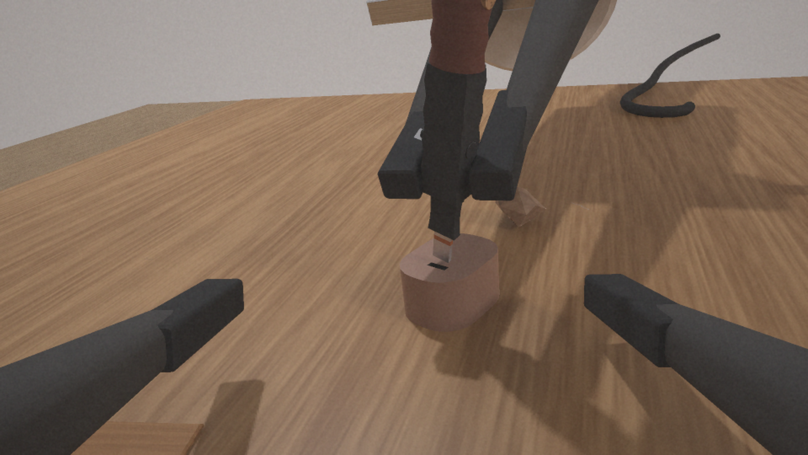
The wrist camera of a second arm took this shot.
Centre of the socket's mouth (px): x=437, y=266
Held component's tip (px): x=441, y=258
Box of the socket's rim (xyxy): [426, 262, 448, 270]
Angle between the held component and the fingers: 84.7°
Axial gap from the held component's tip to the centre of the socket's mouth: 1.6 mm
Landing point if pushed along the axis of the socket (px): x=442, y=263
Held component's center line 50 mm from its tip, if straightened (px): x=426, y=61
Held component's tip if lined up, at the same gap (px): x=437, y=260
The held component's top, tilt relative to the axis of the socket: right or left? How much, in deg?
Right, 6.7°
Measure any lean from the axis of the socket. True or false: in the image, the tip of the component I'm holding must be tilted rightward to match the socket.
True
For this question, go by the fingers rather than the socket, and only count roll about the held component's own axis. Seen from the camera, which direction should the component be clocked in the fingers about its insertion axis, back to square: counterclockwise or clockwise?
counterclockwise
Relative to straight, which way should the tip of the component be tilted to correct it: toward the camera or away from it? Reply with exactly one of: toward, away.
toward
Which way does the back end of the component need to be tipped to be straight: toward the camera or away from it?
The back end needs to be tipped away from the camera.
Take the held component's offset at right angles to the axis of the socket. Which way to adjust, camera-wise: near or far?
Near.
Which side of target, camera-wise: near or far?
Far.
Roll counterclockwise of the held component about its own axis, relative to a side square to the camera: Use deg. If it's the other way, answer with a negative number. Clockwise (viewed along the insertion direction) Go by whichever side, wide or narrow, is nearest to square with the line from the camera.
-31.8
